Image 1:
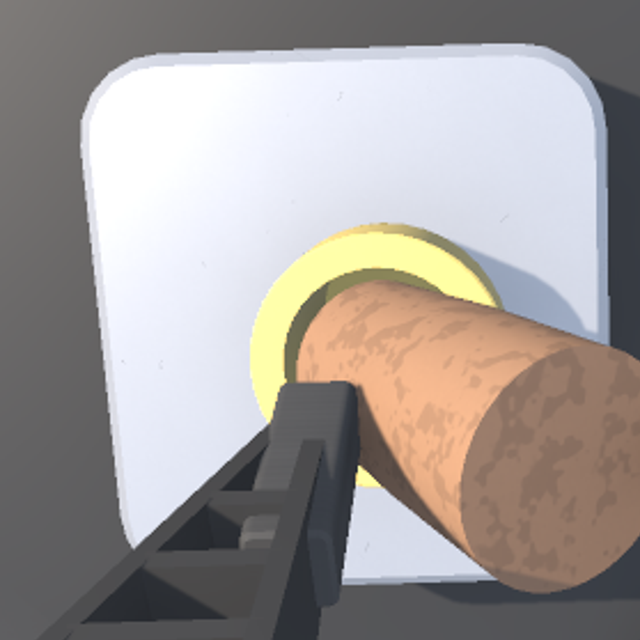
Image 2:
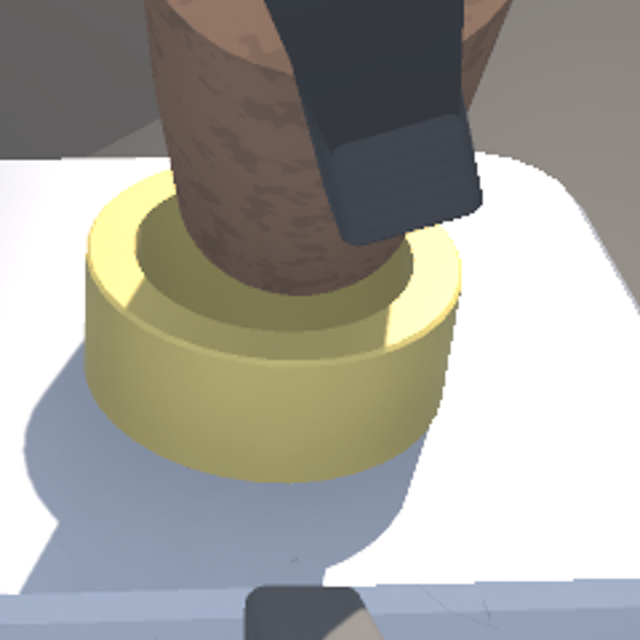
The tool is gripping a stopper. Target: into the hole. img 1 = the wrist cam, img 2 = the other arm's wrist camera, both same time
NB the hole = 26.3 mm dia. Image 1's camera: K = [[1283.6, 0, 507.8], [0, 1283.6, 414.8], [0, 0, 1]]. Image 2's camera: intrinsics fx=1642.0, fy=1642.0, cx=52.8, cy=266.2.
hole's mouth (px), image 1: (380, 364)
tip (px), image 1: (375, 363)
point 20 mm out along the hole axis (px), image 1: (365, 398)
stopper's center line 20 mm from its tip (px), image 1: (454, 406)
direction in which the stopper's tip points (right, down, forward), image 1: [-0.55, -0.29, 0.79]
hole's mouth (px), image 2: (272, 249)
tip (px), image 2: (296, 184)
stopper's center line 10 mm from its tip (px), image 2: (302, 134)
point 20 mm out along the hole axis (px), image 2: (290, 59)
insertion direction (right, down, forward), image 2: [0.00, 0.83, 0.56]
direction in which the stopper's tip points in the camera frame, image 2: [0.08, 0.39, 0.92]
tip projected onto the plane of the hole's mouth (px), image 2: (289, 249)
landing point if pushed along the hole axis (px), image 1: (380, 352)
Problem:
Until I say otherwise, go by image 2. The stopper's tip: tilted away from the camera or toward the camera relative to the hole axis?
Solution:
away
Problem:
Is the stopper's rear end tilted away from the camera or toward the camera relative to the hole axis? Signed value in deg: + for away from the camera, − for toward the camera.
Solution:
-33
